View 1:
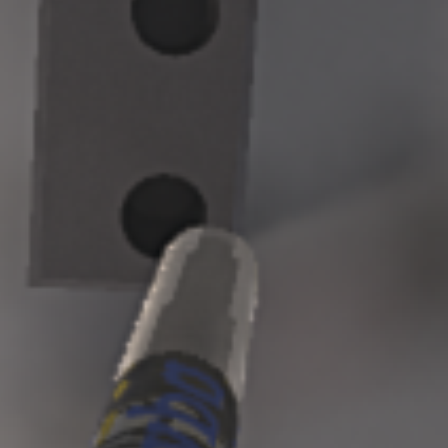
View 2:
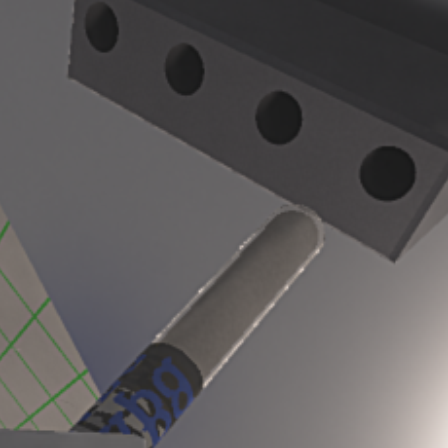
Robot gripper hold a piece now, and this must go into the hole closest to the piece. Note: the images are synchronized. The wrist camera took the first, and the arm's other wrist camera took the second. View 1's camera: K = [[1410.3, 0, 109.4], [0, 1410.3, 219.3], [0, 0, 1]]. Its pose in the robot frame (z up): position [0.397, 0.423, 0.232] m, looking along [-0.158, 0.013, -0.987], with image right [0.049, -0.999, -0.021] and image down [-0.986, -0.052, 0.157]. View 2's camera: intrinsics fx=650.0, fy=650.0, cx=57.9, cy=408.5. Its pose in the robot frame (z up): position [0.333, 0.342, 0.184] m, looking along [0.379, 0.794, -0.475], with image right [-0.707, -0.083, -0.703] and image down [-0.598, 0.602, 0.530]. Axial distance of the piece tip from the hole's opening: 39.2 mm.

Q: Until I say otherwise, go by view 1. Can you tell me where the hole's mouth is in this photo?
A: (164, 217)
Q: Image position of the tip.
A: (209, 271)
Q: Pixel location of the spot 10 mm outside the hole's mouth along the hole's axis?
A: (165, 229)
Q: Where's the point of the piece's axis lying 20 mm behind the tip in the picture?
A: (194, 329)
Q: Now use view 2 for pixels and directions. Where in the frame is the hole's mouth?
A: (386, 174)
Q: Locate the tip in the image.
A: (298, 228)
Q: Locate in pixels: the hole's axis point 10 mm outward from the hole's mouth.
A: (364, 191)
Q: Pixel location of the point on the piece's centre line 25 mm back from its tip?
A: (227, 308)
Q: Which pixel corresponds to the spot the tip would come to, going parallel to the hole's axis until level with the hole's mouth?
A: (395, 155)
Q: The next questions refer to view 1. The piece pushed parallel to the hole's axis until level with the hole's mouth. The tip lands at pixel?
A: (195, 216)
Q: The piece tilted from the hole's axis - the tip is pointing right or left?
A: right
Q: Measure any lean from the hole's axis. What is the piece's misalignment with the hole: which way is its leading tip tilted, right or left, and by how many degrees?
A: Right, 7 degrees
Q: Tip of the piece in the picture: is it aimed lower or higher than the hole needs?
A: higher
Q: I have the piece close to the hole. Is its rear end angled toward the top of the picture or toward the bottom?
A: Bottom
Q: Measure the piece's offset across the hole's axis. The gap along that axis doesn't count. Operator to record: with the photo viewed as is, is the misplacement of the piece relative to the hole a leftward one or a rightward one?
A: Rightward
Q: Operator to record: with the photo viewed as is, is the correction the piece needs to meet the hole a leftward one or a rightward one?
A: Leftward
